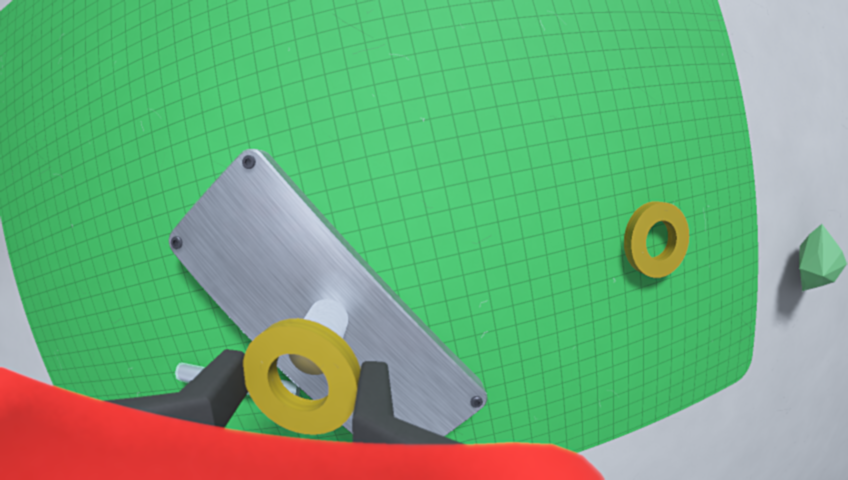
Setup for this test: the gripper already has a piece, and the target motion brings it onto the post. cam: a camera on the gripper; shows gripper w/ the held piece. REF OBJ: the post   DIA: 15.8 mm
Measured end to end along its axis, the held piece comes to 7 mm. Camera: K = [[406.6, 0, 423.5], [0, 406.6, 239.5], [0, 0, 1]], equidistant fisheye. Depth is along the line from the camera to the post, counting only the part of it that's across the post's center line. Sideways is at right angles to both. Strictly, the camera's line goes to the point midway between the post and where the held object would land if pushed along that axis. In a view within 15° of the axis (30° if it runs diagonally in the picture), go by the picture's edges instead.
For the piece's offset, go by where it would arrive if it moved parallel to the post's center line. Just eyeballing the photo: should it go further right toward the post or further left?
It should go further left.

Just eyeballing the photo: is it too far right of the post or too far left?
It's too far right.

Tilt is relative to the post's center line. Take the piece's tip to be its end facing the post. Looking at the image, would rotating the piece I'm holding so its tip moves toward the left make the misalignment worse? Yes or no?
No

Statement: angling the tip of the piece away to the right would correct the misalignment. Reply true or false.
false

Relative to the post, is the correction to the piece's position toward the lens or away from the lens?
Toward the lens

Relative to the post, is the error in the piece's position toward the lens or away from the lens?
Away from the lens

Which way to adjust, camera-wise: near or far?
Near.
